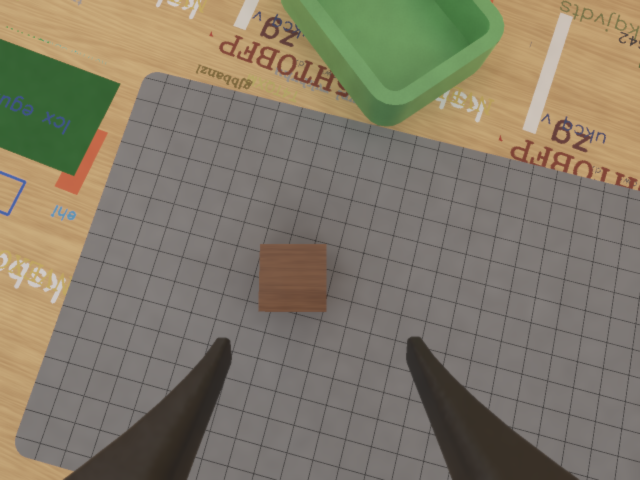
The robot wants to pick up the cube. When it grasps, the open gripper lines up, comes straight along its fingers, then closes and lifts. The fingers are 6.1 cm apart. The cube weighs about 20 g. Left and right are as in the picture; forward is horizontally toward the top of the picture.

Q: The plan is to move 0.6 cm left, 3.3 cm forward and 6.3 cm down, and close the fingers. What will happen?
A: It's held firmly, and lifts cleanly.

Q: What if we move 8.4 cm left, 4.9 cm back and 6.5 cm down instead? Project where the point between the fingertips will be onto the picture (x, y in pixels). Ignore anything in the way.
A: (152, 429)

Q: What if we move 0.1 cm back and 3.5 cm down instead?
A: (318, 339)

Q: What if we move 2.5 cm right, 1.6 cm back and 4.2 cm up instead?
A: (429, 449)

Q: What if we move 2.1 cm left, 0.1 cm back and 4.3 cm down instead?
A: (272, 338)

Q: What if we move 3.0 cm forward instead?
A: (318, 264)

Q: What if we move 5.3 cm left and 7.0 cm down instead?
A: (220, 329)

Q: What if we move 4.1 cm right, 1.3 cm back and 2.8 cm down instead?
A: (415, 370)
